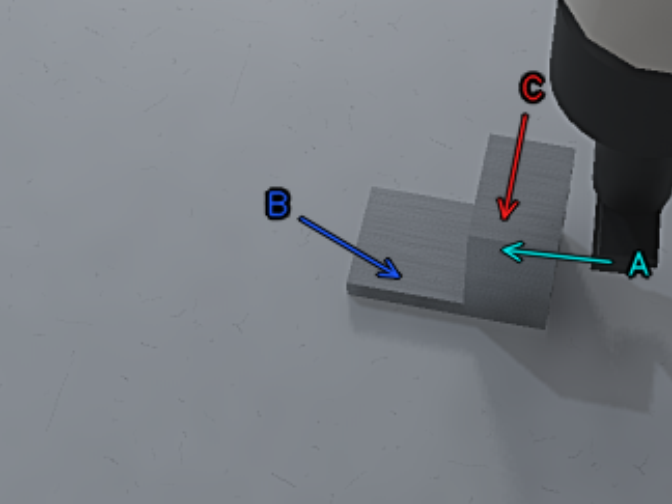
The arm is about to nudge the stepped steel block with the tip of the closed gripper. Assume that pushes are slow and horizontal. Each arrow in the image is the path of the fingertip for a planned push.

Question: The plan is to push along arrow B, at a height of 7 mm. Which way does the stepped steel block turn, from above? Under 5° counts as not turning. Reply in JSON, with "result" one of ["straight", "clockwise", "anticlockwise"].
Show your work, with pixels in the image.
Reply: The push goes from (301, 218) to (397, 275).
In the image, it goes mostly right.
The center of mass is at (499, 236). Projected to the push's height, it's at (496, 261).
The push's line passes below the center of mass.
Pushing right, below the center of mass, turns it counterclockwise.
Answer: {"result": "anticlockwise"}
